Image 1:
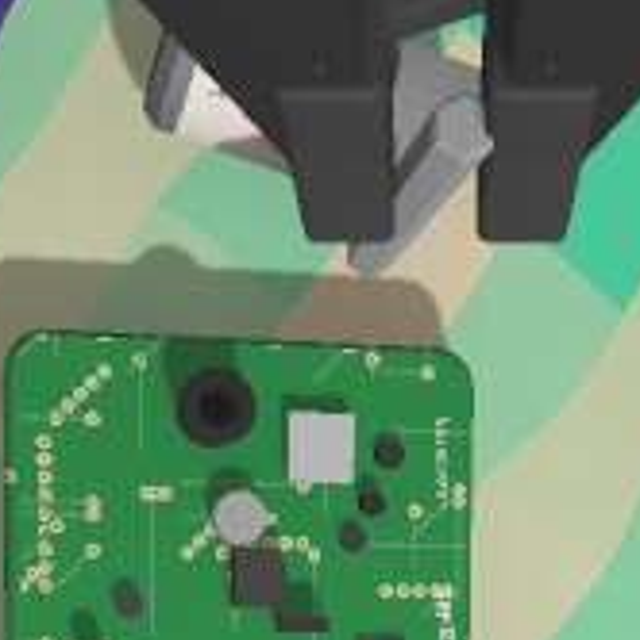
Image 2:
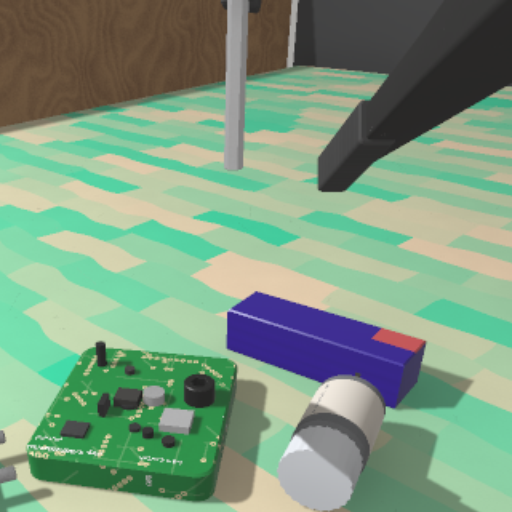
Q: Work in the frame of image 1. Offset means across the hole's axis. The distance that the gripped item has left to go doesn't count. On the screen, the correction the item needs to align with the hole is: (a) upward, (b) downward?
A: (b) downward

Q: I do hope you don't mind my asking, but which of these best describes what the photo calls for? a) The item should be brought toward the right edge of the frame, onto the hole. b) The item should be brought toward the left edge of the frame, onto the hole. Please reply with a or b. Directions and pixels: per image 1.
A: b

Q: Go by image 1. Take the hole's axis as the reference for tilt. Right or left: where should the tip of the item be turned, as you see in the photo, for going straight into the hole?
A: left
